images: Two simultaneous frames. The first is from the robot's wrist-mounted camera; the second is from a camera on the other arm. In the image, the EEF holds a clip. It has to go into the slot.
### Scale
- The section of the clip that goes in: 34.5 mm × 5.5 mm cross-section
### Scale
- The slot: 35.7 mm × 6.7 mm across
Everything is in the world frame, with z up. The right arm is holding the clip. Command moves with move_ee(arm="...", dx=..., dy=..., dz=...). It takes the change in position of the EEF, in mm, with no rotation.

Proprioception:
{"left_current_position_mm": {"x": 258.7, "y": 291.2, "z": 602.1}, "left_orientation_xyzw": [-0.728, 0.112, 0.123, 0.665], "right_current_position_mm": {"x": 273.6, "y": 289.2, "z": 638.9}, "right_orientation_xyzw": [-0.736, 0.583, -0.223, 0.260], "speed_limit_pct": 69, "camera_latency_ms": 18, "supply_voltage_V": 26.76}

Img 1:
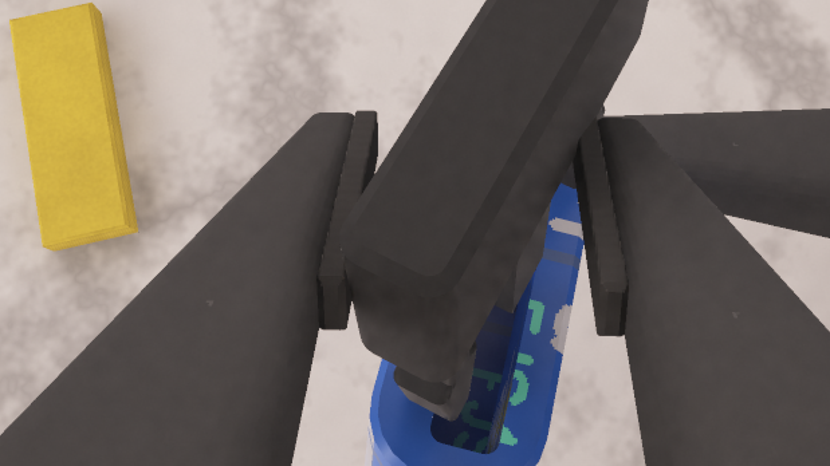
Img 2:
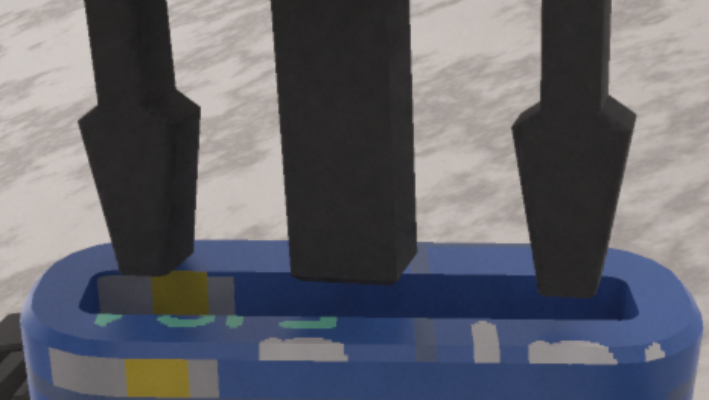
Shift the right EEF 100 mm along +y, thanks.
move_ee(arm="right", dx=0.0, dy=100.0, dz=0.0)
